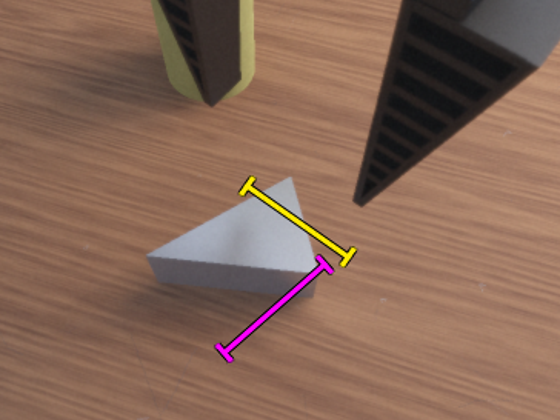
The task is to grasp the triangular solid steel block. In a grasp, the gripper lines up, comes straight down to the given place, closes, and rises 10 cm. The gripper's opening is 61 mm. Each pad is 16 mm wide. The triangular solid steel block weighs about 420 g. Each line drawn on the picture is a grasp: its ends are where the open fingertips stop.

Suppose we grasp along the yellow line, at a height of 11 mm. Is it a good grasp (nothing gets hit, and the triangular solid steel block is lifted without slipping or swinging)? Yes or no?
No
